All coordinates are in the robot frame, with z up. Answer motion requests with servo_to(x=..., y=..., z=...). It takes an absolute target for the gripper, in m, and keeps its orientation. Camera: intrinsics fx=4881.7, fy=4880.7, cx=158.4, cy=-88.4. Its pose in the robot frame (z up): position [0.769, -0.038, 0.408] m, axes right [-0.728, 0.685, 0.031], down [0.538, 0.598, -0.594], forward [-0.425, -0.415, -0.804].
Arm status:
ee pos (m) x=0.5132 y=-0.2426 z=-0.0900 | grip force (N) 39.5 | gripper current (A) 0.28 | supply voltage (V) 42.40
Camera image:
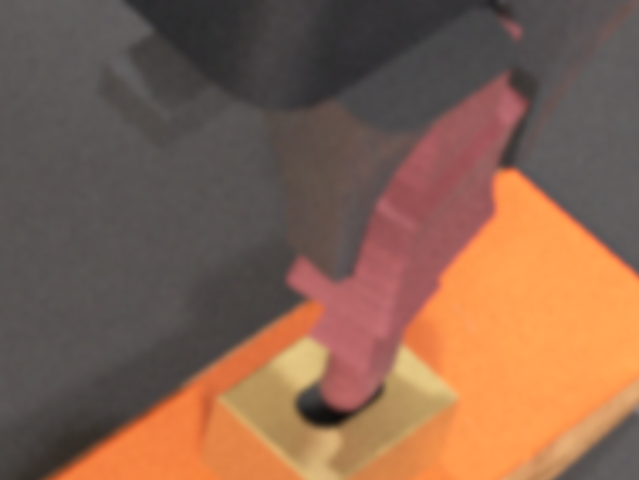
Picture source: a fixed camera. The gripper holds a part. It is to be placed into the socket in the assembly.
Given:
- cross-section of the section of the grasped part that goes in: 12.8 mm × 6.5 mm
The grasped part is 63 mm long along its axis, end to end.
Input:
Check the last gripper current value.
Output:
0.28 A
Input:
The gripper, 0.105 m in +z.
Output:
servo_to(x=0.5132, y=-0.2426, z=0.0150)
